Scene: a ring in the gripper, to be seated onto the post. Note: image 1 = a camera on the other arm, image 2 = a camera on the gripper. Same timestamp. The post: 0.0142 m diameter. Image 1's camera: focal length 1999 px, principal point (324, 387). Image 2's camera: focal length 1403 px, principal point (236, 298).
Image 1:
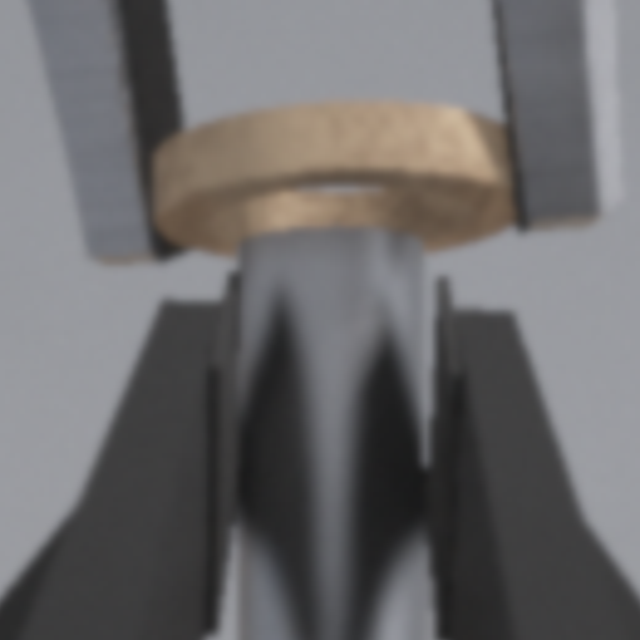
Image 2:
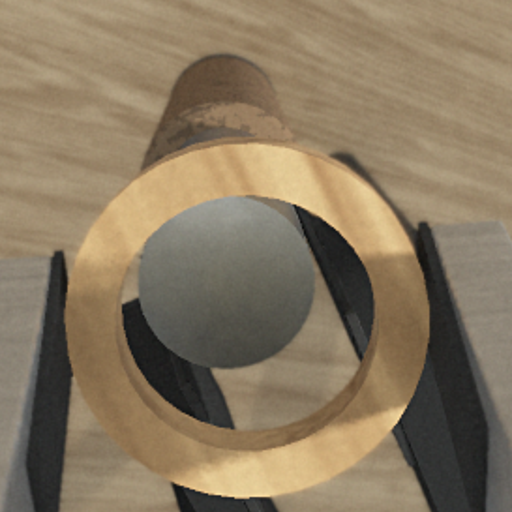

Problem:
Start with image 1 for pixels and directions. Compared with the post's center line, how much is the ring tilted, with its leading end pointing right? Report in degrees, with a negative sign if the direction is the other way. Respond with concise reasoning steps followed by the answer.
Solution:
Leading end at (341, 222)
10 mm back along its center line: (336, 94)
If it were straight, that would be at (340, 93)
The difference has a component of 4.7 px left
At about 13.21 px/mm, that's 4.7 / 13.21 = 0.4 mm
Its tail end leans asin(0.4 / 10) = 2° that way, so its leading end points right
Answer: +2

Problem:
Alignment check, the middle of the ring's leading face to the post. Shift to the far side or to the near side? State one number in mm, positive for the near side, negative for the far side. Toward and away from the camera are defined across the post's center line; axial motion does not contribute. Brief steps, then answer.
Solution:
Image 1: leading end at (341, 222), post at (331, 247)
Image 2: leading end at (247, 310), post at (226, 283)
Let g be the gap along the axis, d the offset away from image 1's camera, and s the offset to the right in image 1
s ≈ 0.8 mm
In image 1 it looks 1.8 mm out along the axis: 0.97 g - 0.22 d = 1.8
In image 2 it looks 2.1 mm out along the axis: 0.21 g - 0.9 d - 0.37 s = 2.1
Solving: g = 1.3 mm, d = -2.4 mm
Answer: -2.4

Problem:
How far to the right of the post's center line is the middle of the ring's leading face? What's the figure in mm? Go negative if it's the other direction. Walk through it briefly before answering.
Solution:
Leading end at (341, 222), post at (331, 247)
Gap along the axis ≈ 1.3 mm
Pushed straight on, it lands at (341, 239)
Its miss has a component of 10.5 px right
Scale that way ≈ 13.26 px/mm
Offset = 10.5 / 13.26 = 0.8 mm
Answer: +0.8
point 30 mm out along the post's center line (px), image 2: (228, 391)
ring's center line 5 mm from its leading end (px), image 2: (246, 325)
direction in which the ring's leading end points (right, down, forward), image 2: [0.03, -0.23, 0.97]
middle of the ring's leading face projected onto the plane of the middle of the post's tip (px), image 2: (247, 306)

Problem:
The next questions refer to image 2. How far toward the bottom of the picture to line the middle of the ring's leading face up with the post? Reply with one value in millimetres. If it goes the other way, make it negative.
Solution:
-1.9
